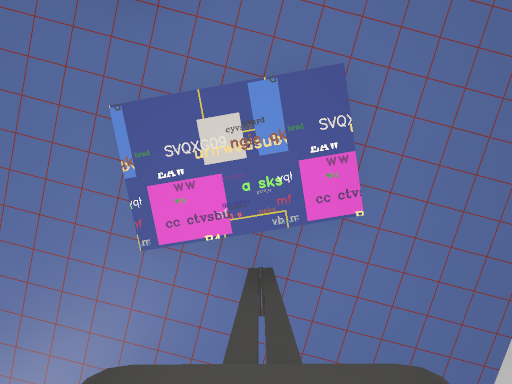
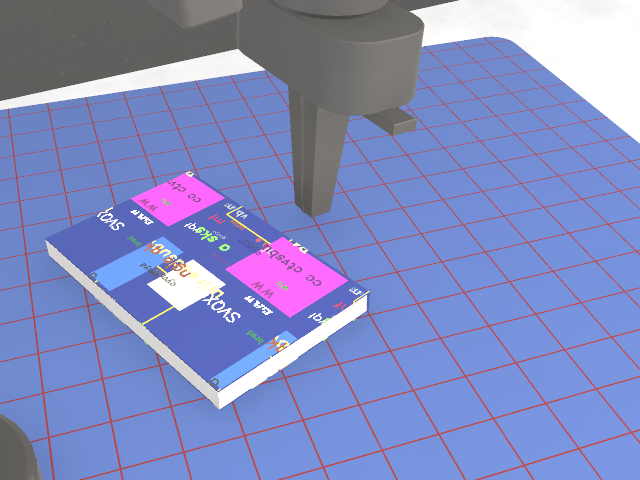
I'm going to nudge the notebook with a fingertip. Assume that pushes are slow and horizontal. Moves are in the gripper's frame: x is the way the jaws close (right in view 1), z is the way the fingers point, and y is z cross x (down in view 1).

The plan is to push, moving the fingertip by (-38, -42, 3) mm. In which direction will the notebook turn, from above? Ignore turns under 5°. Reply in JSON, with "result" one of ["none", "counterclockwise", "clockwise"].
{"result": "clockwise"}
